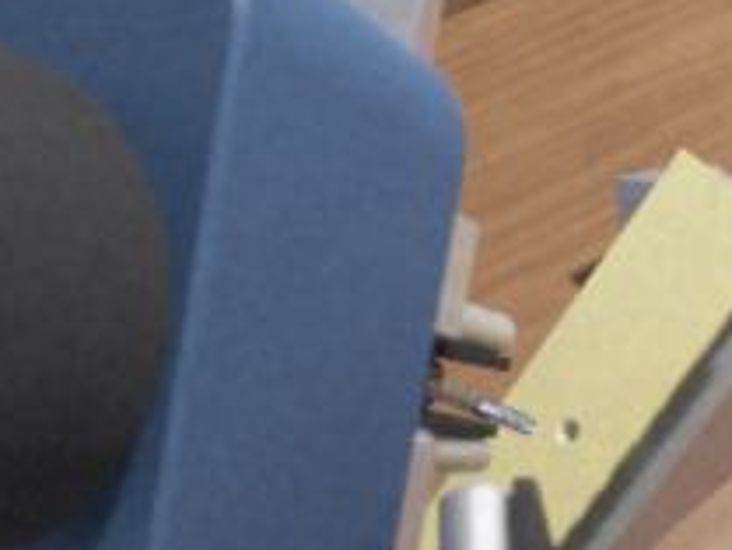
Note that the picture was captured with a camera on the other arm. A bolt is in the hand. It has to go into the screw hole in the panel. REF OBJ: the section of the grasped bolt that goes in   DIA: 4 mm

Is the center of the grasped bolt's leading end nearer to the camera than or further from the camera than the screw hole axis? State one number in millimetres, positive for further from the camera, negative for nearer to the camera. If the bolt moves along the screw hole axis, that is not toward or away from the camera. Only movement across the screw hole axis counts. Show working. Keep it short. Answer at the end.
Tip at (529, 425), screw hole at (568, 431)
Gap along the axis ≈ 12.3 mm
Pushed straight in, it lands at (559, 433)
Its miss has a component of 8.3 px further from the camera
Scale that way ≈ 4.36 px/mm
Offset = 8.3 / 4.36 = 1.9 mm
Answer: +1.9

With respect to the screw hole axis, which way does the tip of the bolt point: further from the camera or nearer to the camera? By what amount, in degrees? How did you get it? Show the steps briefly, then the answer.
If it were straight, the bolt would be seen about 31° from end-on
It's seen about 45° from end-on
Its back end leans 45 - 31 = 14° further from the camera, so its tip points nearer to the camera
Answer: Nearer, 14°

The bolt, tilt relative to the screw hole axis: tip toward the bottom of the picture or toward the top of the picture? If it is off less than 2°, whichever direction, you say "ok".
Down
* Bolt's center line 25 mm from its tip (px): (433, 387)
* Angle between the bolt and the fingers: 23°
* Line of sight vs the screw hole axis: 29°
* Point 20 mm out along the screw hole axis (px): (518, 417)
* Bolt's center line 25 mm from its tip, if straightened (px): (455, 407)
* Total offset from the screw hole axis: 2.1 mm
